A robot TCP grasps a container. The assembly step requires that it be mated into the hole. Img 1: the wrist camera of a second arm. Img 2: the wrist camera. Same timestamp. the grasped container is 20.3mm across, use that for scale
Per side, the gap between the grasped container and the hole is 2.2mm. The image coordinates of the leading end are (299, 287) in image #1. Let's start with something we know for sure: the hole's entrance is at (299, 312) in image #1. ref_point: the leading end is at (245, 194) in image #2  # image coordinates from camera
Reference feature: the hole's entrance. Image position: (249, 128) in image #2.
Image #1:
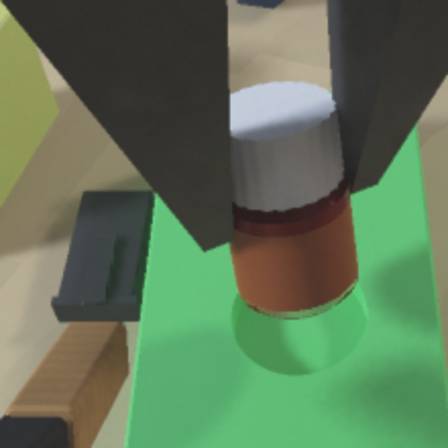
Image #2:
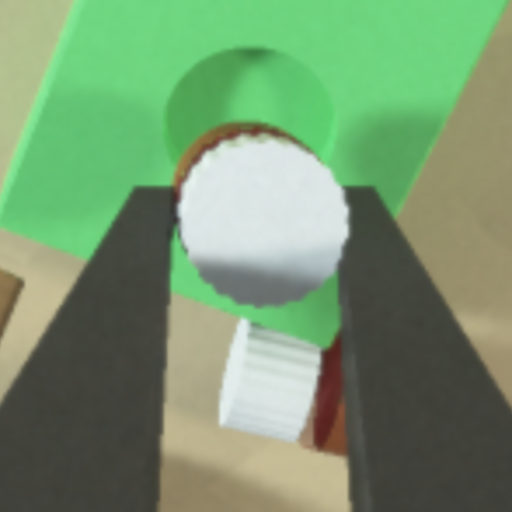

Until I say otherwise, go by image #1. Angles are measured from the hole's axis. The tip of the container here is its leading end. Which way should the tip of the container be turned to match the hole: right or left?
Left
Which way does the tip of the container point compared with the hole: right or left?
Right
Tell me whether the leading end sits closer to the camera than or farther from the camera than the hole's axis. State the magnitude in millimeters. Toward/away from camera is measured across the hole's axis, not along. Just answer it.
closer, 4 mm
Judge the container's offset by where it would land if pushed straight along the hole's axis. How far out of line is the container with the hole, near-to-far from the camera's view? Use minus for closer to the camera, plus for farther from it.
-4 mm
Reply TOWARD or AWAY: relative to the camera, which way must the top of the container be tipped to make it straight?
TOWARD
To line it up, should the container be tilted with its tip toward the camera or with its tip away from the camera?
Tilt it 20.4° with its tip away from the camera.
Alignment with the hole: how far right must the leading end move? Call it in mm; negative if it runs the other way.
-1
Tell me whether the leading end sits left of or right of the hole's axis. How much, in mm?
right, 1 mm
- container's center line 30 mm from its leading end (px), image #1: (275, 130)
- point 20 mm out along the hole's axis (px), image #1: (292, 249)
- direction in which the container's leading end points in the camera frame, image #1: [0.09, 0.88, 0.46]
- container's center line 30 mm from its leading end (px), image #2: (263, 221)
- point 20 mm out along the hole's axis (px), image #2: (249, 190)
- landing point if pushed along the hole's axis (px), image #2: (245, 151)
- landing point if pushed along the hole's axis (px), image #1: (304, 329)
